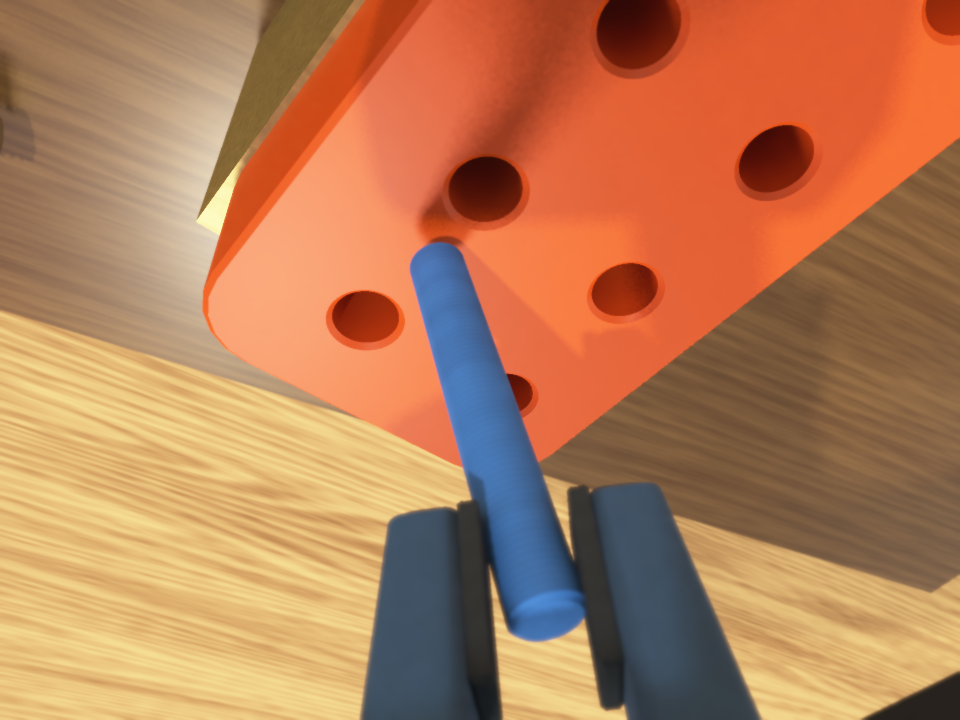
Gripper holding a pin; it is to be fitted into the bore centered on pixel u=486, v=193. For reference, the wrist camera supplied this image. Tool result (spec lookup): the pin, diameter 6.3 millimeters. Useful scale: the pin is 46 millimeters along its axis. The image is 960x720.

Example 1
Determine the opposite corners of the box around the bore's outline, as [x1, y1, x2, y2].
[448, 159, 523, 225]

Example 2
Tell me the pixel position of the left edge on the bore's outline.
(448, 197)

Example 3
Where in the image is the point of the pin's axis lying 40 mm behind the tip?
(529, 555)

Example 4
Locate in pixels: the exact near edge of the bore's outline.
(483, 159)

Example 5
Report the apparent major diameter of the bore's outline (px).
75 px

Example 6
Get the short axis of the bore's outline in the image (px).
65 px

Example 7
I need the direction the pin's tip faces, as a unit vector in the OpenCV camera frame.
[-0.22, -0.65, 0.72]

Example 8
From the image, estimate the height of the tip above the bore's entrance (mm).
3.4 mm

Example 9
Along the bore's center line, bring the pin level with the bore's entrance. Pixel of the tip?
(435, 246)

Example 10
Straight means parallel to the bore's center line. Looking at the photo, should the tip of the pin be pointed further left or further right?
It should be pointed further right.

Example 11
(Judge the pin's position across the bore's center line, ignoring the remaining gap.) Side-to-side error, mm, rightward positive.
-6.3 mm

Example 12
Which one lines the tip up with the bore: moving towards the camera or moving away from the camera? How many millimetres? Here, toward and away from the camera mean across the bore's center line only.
Towards, 6.4 mm

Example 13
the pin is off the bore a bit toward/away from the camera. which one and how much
away, 6.4 mm

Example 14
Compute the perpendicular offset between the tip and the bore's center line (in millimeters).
9.0 mm
